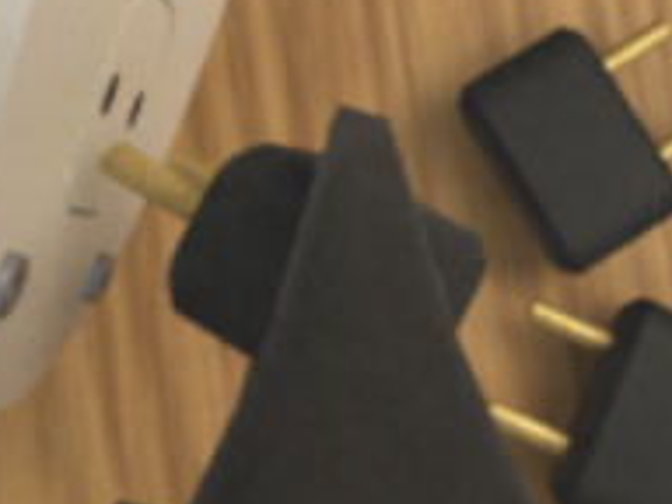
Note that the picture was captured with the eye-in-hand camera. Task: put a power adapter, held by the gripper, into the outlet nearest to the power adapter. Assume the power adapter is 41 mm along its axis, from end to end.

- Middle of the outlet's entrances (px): [123, 103]
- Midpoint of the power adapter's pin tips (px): [143, 159]
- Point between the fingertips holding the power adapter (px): [319, 236]
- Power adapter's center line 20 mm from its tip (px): [278, 238]
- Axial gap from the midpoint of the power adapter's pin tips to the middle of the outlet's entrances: 5 mm
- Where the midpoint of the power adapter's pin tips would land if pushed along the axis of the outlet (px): [105, 147]
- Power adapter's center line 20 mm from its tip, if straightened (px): [297, 212]
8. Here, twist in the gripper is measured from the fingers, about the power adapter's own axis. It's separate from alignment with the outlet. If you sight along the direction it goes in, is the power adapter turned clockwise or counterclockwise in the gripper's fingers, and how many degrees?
Clockwise, 26 degrees
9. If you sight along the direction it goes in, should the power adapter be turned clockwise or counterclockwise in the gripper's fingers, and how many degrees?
Counterclockwise, 26 degrees
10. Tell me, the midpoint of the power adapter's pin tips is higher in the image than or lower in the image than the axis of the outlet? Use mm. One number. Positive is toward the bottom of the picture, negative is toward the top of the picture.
6
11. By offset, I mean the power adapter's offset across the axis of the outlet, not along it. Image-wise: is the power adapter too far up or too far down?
Too far down
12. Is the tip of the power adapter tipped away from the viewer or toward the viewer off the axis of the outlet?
Away
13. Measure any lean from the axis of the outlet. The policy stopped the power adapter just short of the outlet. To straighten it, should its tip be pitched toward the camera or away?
Its tip should be pitched toward the camera.
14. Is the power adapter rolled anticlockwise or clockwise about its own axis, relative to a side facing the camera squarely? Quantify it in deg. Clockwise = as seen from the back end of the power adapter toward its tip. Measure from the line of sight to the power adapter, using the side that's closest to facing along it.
Anticlockwise, 9°
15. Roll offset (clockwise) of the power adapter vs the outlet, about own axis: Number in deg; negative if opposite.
-7
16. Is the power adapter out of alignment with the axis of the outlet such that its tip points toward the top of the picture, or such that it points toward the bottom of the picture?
Up
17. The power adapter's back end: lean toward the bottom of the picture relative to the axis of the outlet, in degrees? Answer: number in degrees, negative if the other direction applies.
10
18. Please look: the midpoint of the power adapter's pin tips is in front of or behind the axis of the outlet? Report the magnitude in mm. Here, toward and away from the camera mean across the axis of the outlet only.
Hard to tell from this view: probably between 9 mm in front and 1 mm behind. A closer look or another angle would help.
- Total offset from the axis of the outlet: 6 mm
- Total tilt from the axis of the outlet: 17°
